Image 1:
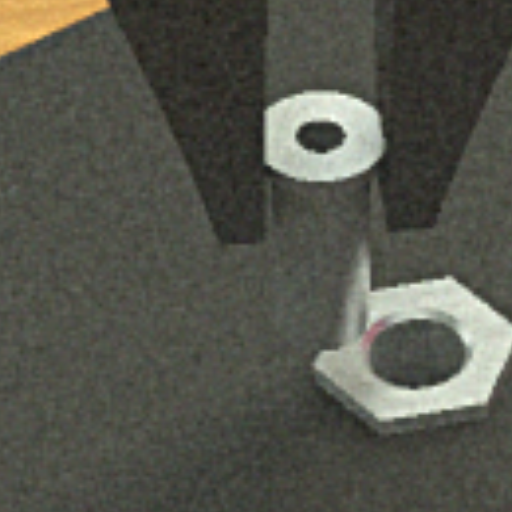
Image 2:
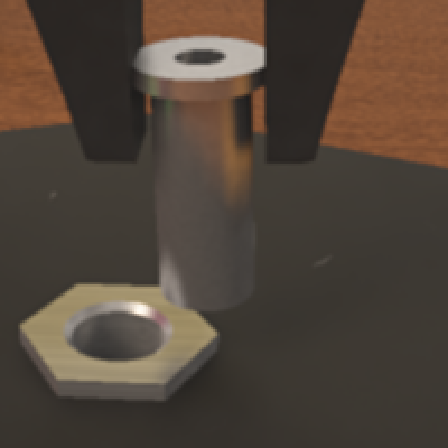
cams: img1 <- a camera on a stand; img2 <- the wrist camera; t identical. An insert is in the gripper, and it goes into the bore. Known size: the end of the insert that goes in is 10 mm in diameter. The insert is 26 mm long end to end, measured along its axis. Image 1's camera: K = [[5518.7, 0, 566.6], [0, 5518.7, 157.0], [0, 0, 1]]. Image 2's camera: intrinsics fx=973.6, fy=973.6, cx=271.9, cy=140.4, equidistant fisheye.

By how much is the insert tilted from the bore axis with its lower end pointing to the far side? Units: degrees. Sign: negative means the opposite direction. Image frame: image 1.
-0.6
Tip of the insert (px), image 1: [321, 318]
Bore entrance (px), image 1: [416, 348]
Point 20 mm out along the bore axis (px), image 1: [406, 211]
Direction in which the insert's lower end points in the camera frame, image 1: [-0.03, 0.74, 0.67]
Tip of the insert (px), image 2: [207, 286]
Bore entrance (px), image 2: [118, 330]
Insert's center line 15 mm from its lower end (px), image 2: [203, 158]
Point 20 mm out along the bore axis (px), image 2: [116, 165]
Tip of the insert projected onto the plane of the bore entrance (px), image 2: [205, 335]
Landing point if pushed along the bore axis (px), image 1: [325, 360]
